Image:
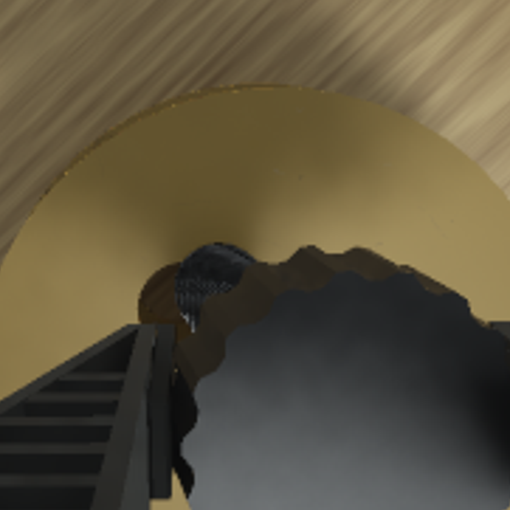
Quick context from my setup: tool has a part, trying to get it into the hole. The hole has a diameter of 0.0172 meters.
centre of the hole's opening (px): [186, 309]
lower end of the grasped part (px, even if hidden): [216, 285]
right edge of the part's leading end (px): [257, 284]
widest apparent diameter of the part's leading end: 82 px
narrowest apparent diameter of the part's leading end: 79 px
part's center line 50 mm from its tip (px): [282, 359]
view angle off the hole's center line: 13°
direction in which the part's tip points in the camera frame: [-0.18, -0.25, 0.95]

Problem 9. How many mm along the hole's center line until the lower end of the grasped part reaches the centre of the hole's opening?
Unclear when looking along the axis: probably 0 to 14 mm. A look from the side would settle it.
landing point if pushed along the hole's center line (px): [216, 284]
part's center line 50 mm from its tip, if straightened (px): [245, 356]

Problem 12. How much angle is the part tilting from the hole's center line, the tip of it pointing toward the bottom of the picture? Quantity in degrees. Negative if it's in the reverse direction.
-1

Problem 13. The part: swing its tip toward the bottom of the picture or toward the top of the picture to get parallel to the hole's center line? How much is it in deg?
down, 1°

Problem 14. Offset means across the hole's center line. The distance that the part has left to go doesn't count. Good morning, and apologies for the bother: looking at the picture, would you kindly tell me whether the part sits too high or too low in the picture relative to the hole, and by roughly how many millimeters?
Too high, by 4.4 mm

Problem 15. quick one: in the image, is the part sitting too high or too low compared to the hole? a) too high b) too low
a

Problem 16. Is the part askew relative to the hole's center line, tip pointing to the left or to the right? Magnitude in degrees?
left, 6°

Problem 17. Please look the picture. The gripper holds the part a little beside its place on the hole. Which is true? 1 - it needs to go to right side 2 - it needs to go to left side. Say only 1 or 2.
2

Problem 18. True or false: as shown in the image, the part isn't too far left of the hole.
True
